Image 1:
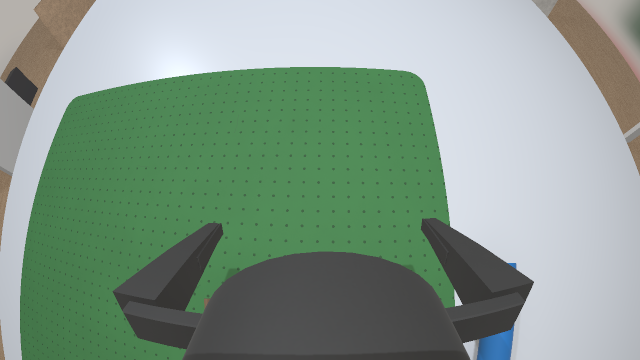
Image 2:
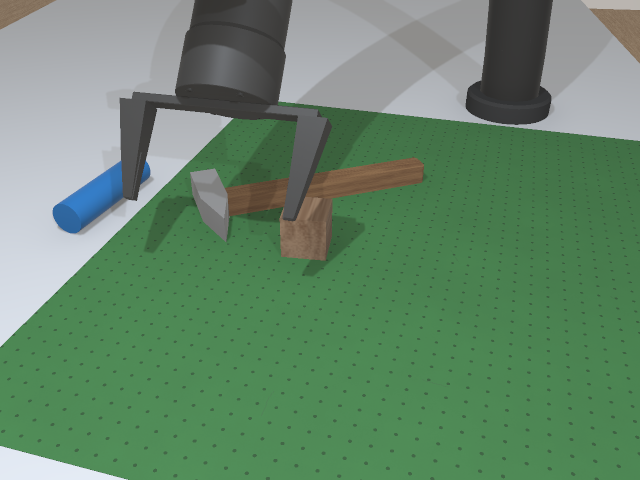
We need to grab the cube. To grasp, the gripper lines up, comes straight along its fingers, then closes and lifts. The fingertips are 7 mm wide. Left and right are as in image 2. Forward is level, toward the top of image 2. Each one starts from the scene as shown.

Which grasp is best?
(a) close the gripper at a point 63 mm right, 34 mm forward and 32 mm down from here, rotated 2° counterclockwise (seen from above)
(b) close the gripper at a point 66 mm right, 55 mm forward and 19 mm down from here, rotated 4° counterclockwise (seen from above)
(a)
